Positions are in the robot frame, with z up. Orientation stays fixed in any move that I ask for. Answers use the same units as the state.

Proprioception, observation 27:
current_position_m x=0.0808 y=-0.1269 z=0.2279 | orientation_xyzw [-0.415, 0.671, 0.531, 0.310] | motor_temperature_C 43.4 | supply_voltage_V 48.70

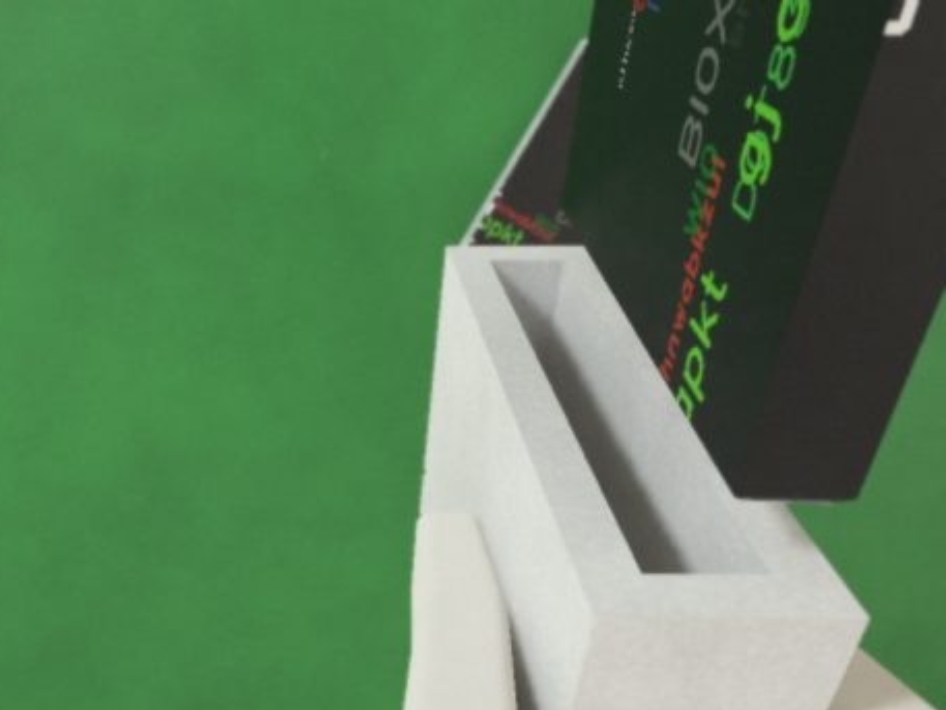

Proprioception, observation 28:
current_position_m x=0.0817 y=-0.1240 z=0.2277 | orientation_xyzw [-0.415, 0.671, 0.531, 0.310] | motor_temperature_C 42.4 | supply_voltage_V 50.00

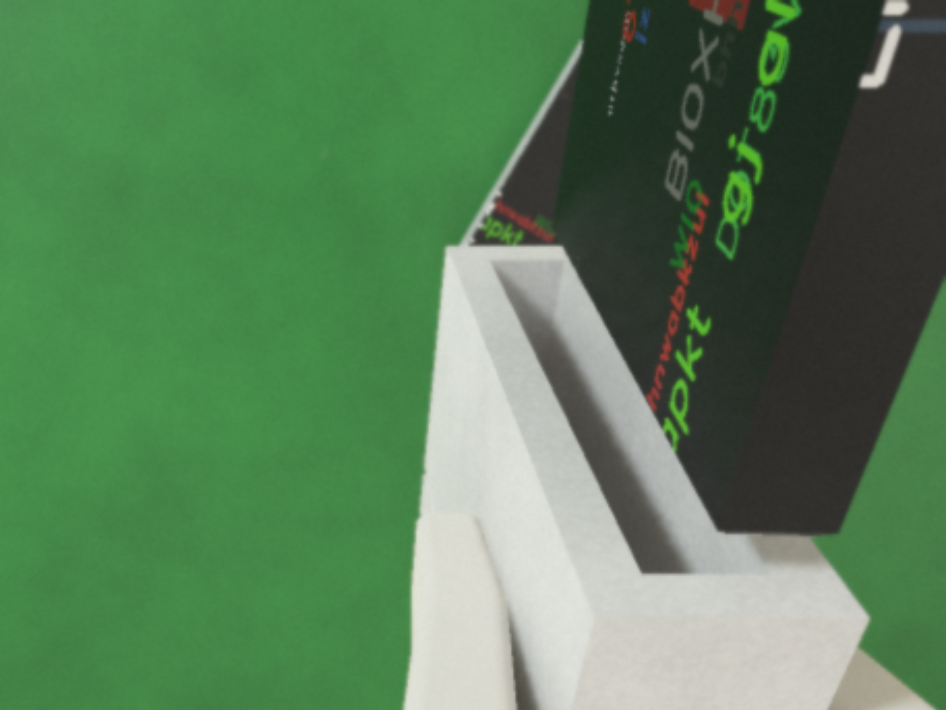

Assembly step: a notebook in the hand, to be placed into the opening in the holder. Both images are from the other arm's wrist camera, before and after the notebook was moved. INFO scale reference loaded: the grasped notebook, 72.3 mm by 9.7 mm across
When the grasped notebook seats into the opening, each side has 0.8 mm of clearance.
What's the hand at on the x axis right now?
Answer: 0.0817
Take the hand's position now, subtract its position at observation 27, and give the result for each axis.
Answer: x=0.0009 y=0.0029 z=-0.0002
